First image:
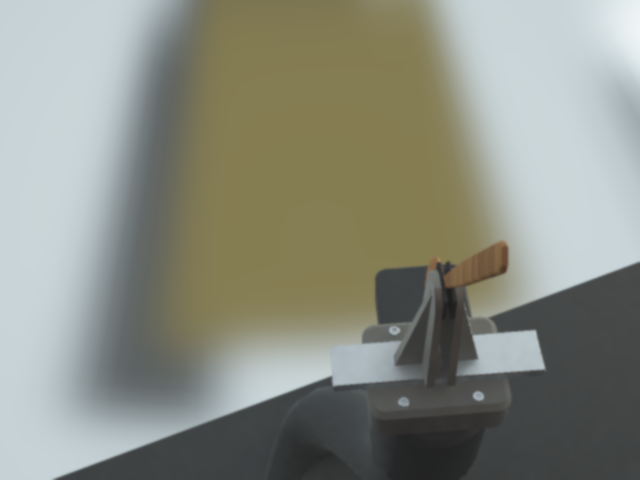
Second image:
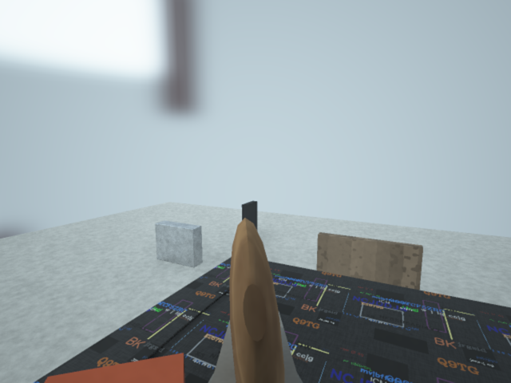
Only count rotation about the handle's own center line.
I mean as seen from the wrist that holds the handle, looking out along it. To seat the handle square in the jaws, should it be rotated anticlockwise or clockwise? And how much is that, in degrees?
6° clockwise

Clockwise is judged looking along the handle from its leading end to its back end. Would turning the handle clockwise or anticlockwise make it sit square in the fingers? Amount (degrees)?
6° anticlockwise

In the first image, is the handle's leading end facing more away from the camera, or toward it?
Toward

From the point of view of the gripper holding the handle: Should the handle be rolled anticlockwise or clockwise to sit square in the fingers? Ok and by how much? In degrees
6° clockwise
